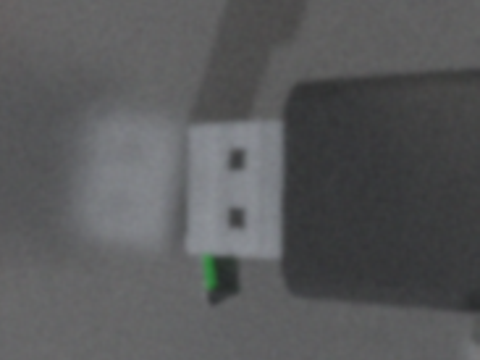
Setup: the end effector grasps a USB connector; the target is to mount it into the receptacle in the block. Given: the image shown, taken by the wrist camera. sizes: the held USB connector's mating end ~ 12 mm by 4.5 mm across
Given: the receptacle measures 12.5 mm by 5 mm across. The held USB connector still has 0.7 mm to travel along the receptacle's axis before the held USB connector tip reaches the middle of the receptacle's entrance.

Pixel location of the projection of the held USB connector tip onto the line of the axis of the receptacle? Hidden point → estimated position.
(224, 240)
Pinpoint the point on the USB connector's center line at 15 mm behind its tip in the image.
(347, 189)
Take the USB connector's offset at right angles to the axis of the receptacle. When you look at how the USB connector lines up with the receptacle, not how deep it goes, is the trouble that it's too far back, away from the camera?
No
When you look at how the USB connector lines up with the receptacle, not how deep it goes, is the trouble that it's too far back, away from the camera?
No
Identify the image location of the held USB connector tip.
(202, 188)
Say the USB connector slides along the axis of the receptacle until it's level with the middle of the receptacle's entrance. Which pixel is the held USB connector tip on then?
(196, 188)
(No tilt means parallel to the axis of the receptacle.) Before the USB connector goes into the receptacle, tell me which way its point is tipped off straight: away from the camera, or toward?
Away
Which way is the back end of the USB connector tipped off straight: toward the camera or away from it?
The back end is tipped toward the camera.
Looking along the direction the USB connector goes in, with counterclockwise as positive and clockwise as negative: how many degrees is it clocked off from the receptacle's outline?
-16°
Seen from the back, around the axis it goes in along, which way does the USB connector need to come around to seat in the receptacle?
Counterclockwise
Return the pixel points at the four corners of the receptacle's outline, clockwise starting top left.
(194, 184), (228, 170), (241, 292), (208, 309)
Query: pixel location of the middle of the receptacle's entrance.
(218, 239)
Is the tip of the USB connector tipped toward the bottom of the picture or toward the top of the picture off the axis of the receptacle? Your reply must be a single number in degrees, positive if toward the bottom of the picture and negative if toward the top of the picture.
4
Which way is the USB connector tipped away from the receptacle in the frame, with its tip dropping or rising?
dropping
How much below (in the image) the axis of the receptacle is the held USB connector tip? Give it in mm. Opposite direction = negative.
-5
